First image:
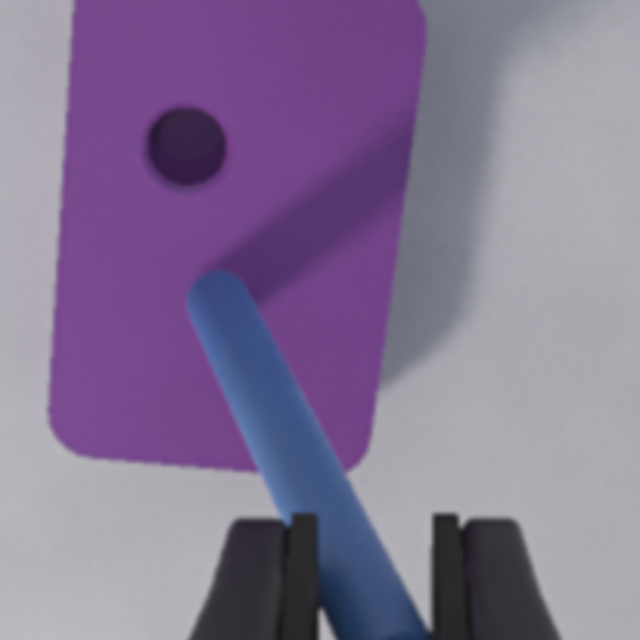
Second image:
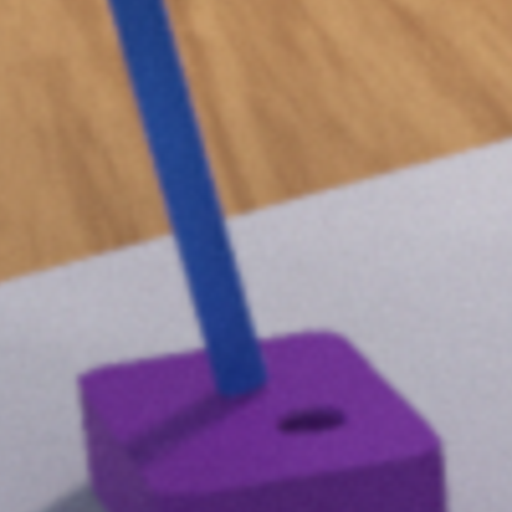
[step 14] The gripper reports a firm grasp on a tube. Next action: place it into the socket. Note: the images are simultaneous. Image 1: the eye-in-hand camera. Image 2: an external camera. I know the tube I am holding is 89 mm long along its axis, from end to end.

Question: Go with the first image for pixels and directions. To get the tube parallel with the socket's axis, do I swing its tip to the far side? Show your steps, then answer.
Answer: Tip at (217, 301)
50 mm back along its center line: (303, 475)
If it were straight, that would be at (226, 460)
The difference has a component of 19.4 px to the far side
At about 9.34 px/mm, that's 19.4 / 9.34 = 2.1 mm
Its rear end leans asin(2.1 / 50) = 2° that way, so its tip points to the near side
Answer: Yes

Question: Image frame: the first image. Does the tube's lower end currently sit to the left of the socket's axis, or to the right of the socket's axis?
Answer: Right

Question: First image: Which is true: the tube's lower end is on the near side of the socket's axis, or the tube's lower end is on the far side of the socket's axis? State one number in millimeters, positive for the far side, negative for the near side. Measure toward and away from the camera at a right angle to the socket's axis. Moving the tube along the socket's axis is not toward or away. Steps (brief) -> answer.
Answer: The first image: tip at (217, 301), socket at (187, 148)
The second image: tip at (243, 385), socket at (310, 420)
Let g be the gap along the axis, d the offset away from the first image's camera, and s the offset to the right in the first image
s ≈ 2.9 mm
In the first image it looks 17.9 mm out along the axis: 0.24 g + 0.97 d - 0.02 s = 17.9
In the second image it looks 6.0 mm out along the axis: 0.95 g + 0.3 d - 0.11 s = 6.0
Solving: g = 0.9 mm, d = 18.3 mm
Answer: 18.3

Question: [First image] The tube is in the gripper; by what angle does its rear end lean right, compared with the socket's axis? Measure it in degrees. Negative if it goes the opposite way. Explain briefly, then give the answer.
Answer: Tip at (217, 301)
50 mm back along its center line: (303, 475)
If it were straight, that would be at (226, 460)
The difference has a component of 76.7 px right
At about 10.12 px/mm, that's 76.7 / 10.12 = 7.6 mm
Its rear end leans asin(7.6 / 50) = 9° that way, so its tip points left
Answer: 9
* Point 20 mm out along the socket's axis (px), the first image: (188, 194)
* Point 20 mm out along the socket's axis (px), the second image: (296, 282)
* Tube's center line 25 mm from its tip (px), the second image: (197, 222)
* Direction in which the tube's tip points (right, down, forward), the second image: [0.26, 0.91, 0.31]
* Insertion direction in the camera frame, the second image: [0.11, 0.95, 0.31]
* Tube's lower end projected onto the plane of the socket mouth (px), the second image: (243, 390)
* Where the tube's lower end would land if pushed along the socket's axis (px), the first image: (217, 299)

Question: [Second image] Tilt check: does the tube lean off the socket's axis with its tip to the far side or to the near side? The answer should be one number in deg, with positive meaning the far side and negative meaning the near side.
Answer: 1
